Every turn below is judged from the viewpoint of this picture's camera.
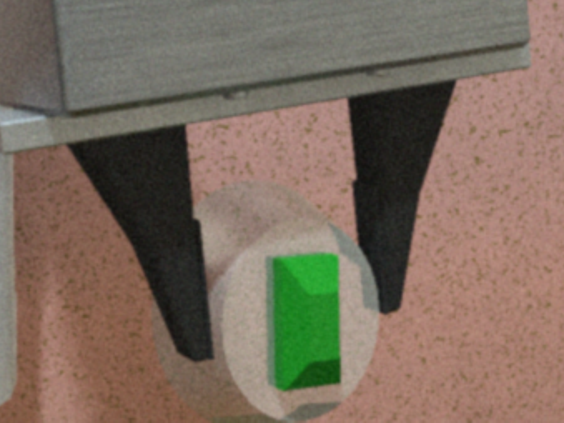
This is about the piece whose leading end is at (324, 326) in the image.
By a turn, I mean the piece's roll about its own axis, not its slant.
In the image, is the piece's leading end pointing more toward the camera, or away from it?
Toward
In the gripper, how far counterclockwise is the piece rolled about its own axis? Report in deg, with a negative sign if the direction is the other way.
-7
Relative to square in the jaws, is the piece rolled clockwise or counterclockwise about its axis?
Clockwise
